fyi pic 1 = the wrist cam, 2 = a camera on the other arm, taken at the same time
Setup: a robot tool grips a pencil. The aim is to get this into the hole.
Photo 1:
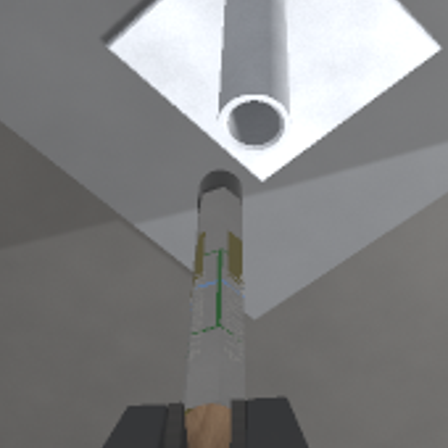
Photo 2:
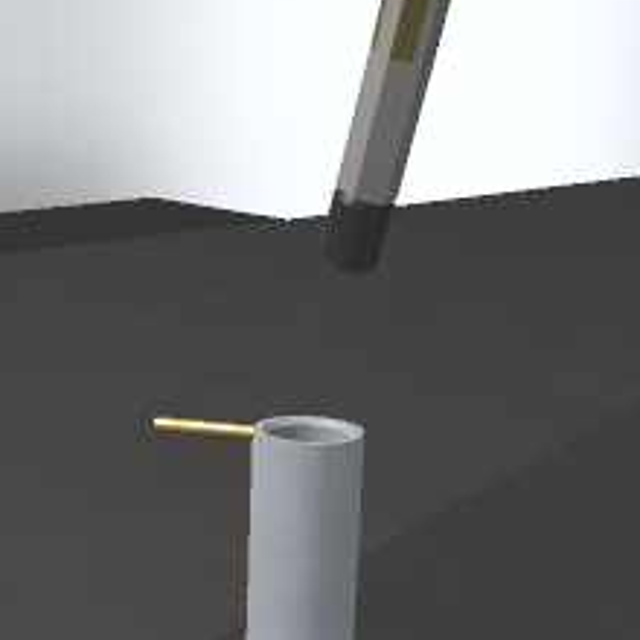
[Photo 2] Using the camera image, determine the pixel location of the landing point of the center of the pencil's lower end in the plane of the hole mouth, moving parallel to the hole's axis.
(340, 423)

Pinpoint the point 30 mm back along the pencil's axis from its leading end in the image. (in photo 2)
(397, 71)

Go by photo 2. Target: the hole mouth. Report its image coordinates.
(308, 429)

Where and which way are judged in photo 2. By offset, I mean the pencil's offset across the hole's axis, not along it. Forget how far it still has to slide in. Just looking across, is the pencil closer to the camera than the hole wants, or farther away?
farther away

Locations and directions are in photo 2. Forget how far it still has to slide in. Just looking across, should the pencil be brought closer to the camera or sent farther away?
closer

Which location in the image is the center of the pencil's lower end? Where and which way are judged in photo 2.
(348, 262)

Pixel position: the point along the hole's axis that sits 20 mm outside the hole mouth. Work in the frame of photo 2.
(313, 301)

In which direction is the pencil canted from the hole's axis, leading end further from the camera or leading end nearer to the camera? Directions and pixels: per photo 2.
further

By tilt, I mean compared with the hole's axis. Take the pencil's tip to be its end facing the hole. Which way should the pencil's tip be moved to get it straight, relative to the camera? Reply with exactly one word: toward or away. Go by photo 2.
toward

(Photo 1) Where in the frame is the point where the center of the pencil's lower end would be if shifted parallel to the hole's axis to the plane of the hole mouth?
(223, 125)

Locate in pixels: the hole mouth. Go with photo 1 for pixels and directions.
(254, 125)

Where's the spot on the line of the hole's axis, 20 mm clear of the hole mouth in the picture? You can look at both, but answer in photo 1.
(253, 175)

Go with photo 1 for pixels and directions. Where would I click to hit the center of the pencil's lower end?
(220, 189)

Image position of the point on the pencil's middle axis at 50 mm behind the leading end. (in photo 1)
(217, 288)

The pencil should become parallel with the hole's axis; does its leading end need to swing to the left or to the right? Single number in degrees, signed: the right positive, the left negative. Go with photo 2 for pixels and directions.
11

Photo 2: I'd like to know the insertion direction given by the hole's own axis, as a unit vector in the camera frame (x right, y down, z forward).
[-0.04, 0.93, 0.36]

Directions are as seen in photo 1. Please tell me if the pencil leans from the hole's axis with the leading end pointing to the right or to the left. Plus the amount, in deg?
left, 1°
